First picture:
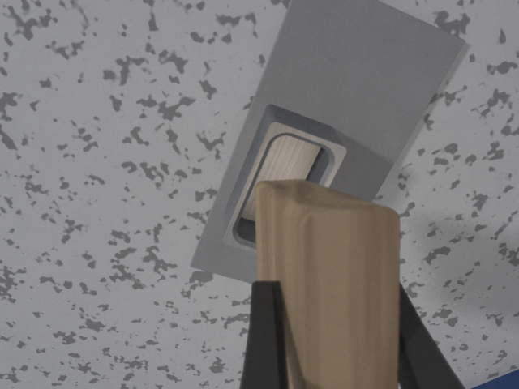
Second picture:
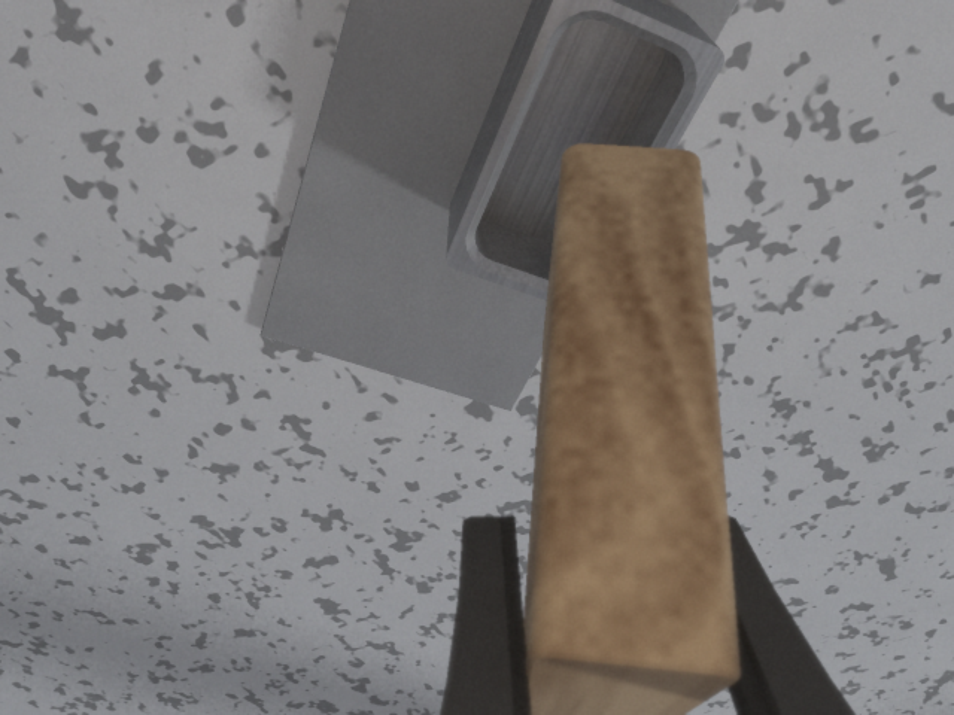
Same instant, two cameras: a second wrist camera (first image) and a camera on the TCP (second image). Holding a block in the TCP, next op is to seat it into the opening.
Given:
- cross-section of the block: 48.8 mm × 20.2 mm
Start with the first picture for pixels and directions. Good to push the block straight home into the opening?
No. Swing the block's tail end 9° left and 19° farther from the camera, pivoting on its leading end. Twist it 21° clockwise, as seen from its tail end. Shift the block 3 mm right. Then guide it straight in.
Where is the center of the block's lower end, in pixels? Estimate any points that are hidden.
[283, 245]
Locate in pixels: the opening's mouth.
[281, 198]
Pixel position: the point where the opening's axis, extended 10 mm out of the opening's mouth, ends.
[283, 209]
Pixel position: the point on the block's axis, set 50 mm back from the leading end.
[322, 293]
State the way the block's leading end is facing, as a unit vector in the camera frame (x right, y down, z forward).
[-0.14, -0.12, 0.98]
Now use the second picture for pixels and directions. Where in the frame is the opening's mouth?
[573, 168]
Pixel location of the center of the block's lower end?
[610, 255]
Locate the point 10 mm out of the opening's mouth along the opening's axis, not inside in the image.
[578, 188]
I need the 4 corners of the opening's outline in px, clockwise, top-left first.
[573, 10], [699, 65], [573, 293], [466, 256]
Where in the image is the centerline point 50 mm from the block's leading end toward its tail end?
[607, 537]
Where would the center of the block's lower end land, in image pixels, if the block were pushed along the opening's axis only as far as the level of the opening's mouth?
[586, 168]
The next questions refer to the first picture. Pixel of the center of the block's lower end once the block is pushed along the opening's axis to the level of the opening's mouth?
[275, 198]
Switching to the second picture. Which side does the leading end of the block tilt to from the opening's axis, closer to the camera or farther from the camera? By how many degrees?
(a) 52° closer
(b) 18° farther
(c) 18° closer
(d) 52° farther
c
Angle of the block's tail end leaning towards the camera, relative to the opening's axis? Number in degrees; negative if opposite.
-18
